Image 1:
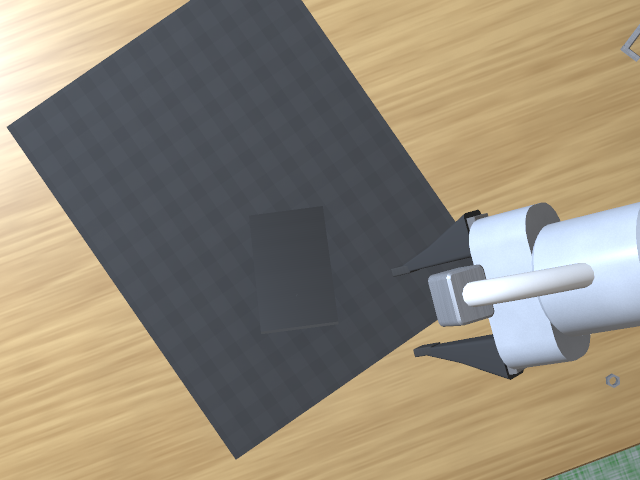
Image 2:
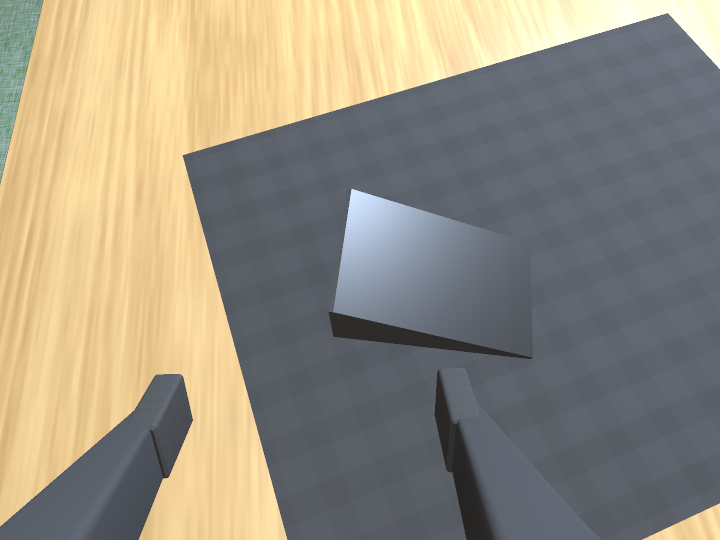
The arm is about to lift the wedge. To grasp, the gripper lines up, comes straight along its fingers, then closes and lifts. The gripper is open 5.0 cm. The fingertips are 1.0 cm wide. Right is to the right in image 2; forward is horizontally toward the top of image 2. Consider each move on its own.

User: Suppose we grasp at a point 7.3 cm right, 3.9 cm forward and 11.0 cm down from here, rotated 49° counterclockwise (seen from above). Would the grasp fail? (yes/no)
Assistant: yes

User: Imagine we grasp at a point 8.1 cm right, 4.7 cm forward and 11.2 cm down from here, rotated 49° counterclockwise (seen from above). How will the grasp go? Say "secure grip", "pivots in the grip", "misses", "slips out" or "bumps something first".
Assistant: slips out
